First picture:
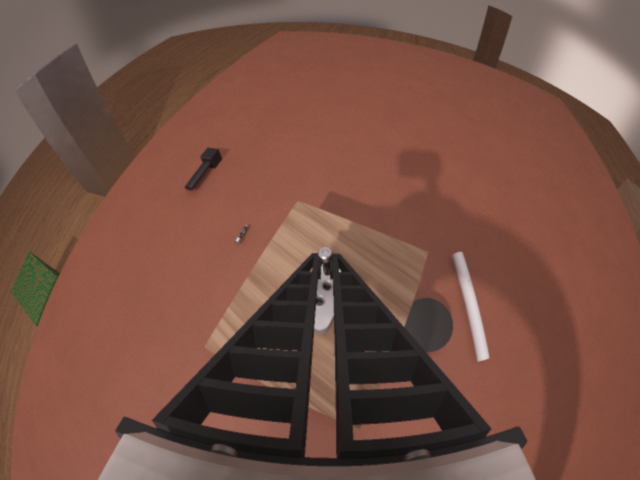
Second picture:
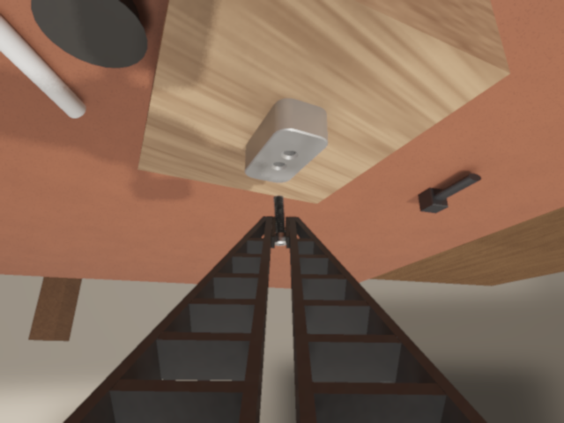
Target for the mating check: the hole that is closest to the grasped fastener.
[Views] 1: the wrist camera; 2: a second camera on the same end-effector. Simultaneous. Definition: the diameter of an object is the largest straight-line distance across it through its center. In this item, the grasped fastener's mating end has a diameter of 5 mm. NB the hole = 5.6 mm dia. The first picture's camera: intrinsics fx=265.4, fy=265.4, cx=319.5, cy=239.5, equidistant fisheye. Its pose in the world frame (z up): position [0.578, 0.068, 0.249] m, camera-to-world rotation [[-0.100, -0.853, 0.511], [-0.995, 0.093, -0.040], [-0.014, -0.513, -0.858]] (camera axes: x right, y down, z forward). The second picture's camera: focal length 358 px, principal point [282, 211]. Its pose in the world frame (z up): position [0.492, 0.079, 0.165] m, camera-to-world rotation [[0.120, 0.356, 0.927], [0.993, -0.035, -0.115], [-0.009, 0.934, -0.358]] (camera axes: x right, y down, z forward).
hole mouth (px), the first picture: [327, 285]
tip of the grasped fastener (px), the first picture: [327, 272]
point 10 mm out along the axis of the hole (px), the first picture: [327, 279]
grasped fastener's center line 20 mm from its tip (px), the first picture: [325, 254]
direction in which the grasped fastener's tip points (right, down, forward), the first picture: [0.08, 0.60, 0.80]
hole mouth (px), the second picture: [278, 166]
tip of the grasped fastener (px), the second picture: [278, 196]
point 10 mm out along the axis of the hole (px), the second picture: [278, 185]
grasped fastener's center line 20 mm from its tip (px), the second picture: [281, 238]
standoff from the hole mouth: 14 mm
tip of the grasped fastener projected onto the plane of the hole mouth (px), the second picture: [278, 169]
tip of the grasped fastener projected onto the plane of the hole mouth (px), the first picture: [327, 281]
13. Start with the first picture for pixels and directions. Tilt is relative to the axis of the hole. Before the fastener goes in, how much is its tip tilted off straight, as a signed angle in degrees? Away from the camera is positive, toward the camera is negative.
-5.9°
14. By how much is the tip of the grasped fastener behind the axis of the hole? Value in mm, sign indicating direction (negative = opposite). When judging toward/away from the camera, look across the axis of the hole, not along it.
3
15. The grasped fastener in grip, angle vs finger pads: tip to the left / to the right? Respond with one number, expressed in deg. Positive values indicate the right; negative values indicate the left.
4.4
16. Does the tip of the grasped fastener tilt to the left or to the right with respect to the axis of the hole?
right
